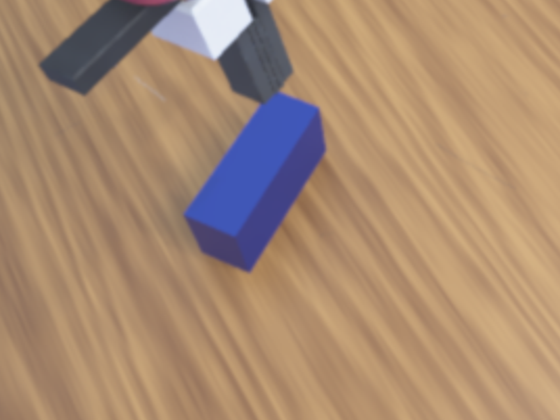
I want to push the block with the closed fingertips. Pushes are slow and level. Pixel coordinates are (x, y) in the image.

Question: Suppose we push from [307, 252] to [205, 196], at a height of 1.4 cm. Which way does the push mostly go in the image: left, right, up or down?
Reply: left

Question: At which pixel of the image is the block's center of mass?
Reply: [260, 179]

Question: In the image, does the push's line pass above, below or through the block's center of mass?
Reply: Below it

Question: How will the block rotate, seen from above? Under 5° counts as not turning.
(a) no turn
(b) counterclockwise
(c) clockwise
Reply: c
